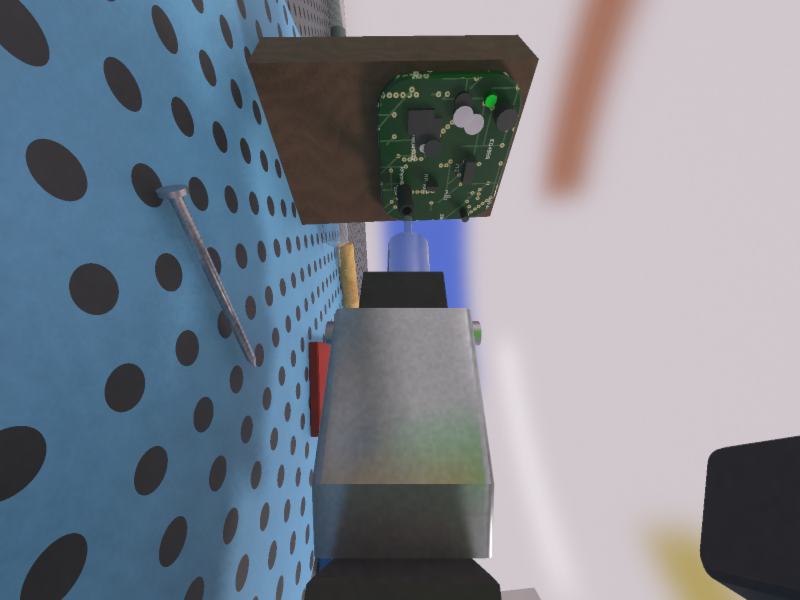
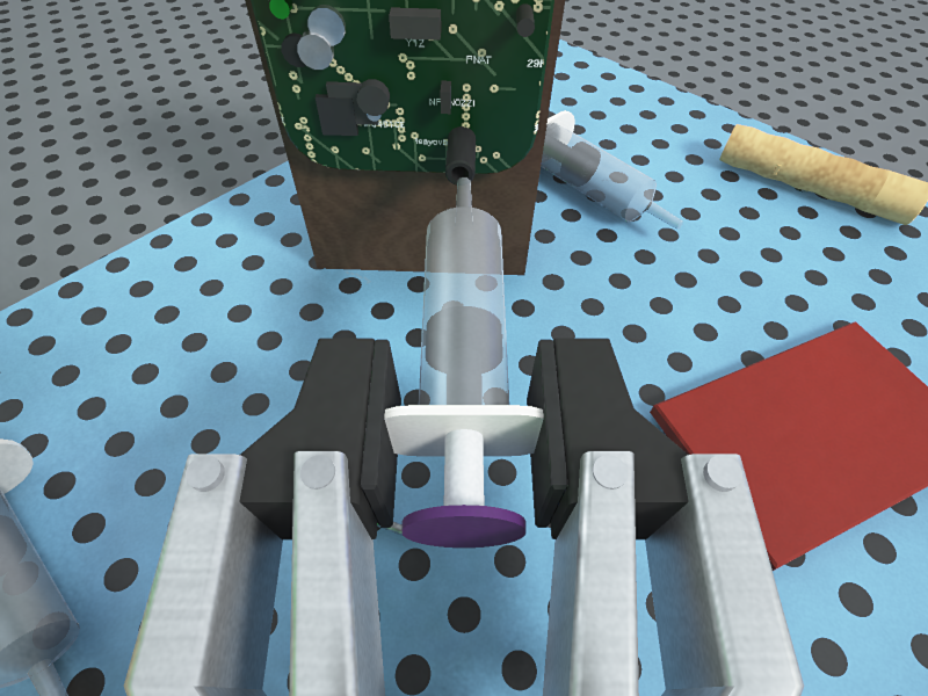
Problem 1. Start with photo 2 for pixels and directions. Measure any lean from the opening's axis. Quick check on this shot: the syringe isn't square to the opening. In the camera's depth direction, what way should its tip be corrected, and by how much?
Away from the camera, 5°

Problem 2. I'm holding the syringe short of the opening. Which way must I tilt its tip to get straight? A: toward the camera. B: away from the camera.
B

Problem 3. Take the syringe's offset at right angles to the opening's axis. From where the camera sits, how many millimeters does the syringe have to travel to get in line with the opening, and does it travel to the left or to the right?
1.0 mm, to the left

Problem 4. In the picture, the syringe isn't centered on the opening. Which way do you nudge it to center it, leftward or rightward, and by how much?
Leftward, 1.0 mm

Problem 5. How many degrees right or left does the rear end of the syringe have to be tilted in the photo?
2° left.

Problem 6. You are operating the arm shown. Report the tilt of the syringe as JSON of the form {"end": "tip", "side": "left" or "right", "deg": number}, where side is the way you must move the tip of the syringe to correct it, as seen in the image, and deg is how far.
{"end": "tip", "side": "right", "deg": 2}

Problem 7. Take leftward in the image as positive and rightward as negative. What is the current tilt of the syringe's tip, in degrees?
2°
